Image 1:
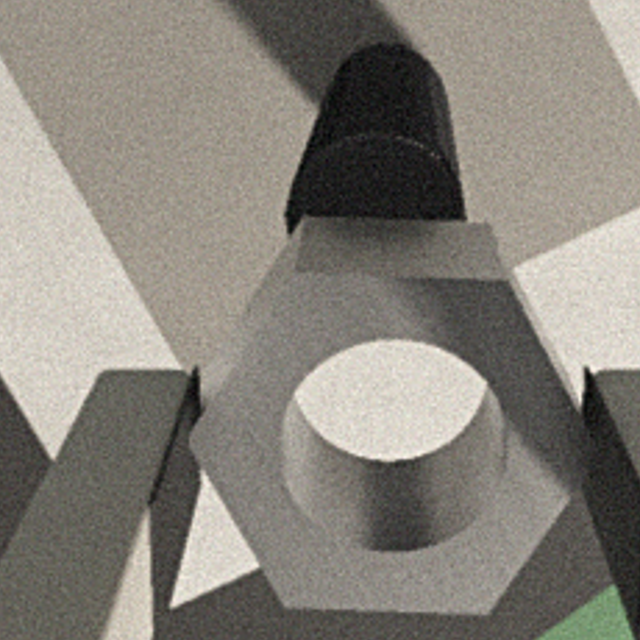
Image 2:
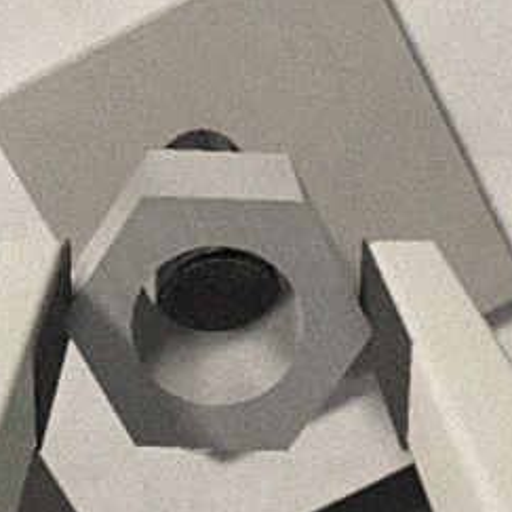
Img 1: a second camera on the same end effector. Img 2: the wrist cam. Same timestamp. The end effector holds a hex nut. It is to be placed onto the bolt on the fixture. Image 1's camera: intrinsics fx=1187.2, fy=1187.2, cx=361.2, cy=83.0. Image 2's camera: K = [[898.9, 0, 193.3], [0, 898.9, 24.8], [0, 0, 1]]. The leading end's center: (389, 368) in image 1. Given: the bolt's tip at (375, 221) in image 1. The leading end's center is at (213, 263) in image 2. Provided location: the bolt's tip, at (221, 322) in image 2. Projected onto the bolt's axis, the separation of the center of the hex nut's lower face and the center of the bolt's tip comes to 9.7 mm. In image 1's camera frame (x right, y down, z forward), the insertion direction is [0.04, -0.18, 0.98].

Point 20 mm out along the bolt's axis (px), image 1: (370, 273)
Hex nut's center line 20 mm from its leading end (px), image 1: (393, 446)
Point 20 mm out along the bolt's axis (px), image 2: (230, 387)
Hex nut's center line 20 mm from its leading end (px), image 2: (216, 325)
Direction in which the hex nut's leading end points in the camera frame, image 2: [0.00, -0.18, 0.98]
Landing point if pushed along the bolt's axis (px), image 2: (210, 238)
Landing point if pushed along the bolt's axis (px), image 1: (390, 337)
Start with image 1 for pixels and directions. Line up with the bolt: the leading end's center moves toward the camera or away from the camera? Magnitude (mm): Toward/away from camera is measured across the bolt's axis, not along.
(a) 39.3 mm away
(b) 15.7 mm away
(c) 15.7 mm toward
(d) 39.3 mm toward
c
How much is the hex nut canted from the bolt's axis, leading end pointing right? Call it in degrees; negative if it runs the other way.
-2
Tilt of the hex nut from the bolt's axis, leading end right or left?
Left
